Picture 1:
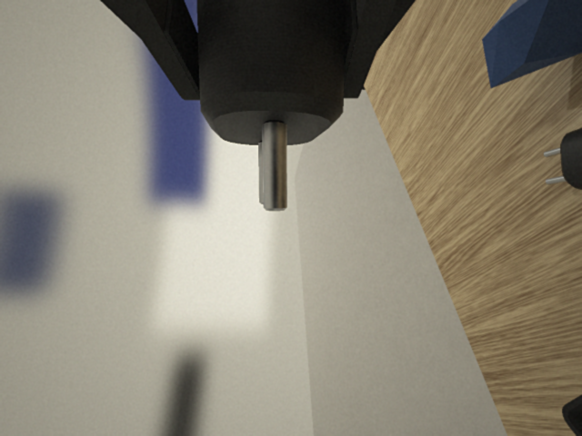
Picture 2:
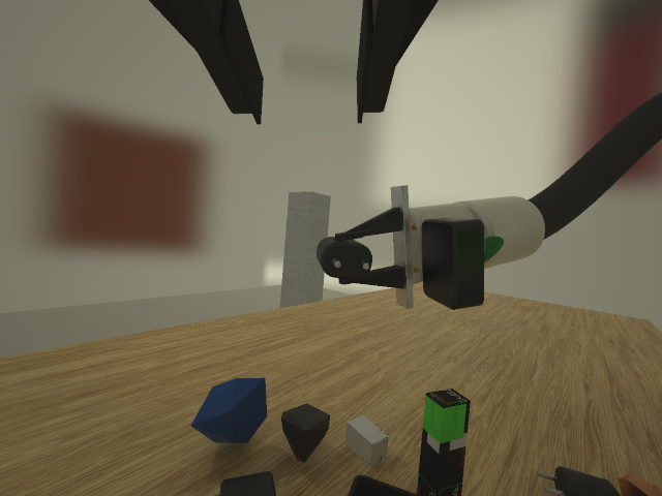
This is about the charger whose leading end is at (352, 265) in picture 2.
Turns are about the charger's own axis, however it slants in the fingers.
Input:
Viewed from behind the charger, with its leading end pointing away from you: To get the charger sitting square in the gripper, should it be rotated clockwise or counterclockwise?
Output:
Clockwise
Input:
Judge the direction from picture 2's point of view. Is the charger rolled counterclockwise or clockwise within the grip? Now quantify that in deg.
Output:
Clockwise, 10.3 degrees
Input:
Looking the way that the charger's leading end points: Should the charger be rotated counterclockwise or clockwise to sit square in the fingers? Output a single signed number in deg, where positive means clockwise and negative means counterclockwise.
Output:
10.3
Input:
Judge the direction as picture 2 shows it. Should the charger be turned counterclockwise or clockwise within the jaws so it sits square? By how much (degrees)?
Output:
Counterclockwise, 10.3 degrees
